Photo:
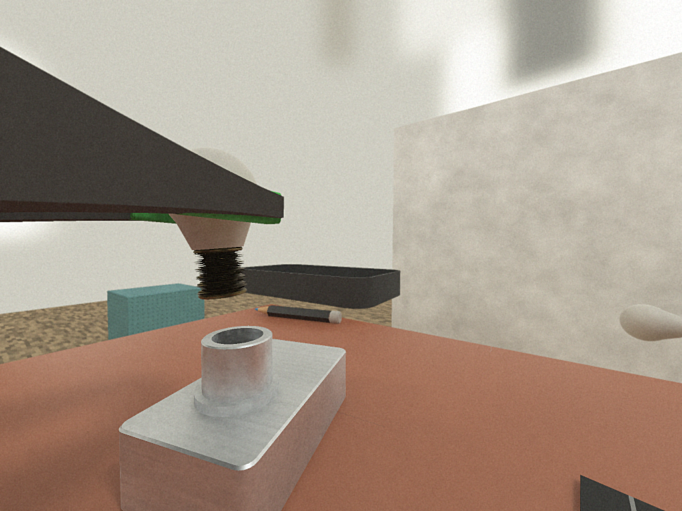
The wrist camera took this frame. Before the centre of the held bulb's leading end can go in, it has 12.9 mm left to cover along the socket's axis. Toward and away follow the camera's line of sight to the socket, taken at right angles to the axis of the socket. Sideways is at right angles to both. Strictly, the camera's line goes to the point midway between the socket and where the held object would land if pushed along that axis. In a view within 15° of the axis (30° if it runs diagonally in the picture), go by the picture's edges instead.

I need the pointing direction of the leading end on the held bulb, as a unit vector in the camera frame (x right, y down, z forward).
[0.07, 1.00, 0.06]
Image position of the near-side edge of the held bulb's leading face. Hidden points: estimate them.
[222, 298]
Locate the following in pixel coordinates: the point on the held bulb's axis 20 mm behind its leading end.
[216, 228]
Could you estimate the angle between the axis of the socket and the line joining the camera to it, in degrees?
72
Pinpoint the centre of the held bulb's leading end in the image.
[223, 294]
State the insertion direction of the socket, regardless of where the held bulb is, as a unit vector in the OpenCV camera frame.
[-0.01, 1.00, 0.04]
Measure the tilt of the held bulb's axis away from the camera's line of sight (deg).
81
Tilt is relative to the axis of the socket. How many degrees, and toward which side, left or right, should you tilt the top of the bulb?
5 degrees, right
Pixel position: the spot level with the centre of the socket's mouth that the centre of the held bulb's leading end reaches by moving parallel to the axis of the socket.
[223, 336]
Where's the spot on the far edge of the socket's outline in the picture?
[237, 328]
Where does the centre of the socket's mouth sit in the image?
[238, 335]
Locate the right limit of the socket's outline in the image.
[263, 332]
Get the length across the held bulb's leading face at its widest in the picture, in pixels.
49
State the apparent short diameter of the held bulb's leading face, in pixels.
7
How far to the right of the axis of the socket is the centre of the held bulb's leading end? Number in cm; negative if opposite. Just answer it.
-0.41
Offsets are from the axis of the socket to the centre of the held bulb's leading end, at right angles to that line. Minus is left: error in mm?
-4.1 mm
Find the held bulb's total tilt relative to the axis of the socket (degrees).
5
